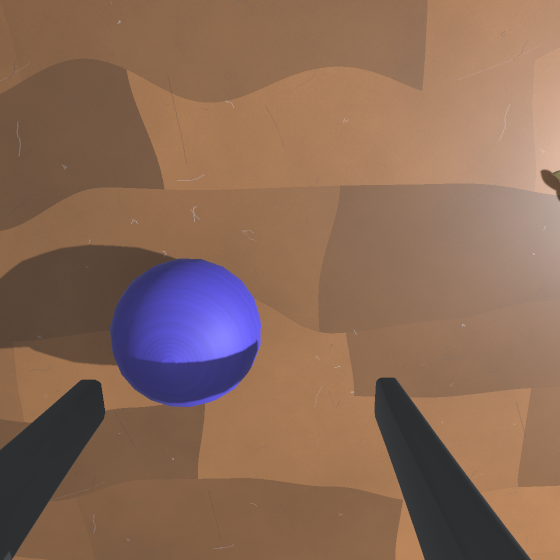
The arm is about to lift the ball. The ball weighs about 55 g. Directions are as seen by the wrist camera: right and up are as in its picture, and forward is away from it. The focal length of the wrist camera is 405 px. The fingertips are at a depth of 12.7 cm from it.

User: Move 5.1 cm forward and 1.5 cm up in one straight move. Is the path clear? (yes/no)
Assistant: no

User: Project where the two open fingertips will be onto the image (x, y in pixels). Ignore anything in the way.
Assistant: (154, 331) and (348, 329)

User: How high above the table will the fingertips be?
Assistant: 0.9 cm

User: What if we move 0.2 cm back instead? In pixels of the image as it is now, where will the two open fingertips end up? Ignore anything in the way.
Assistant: (101, 399) and (376, 397)

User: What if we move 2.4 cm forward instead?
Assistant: (131, 379) and (360, 378)

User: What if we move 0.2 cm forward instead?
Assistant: (106, 395) and (373, 394)

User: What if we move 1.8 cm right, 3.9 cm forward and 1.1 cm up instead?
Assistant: (188, 343) and (395, 341)

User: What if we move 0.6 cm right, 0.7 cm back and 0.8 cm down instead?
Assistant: (112, 432) and (399, 430)

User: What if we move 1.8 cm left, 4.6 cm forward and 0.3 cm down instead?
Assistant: (108, 373) and (307, 372)
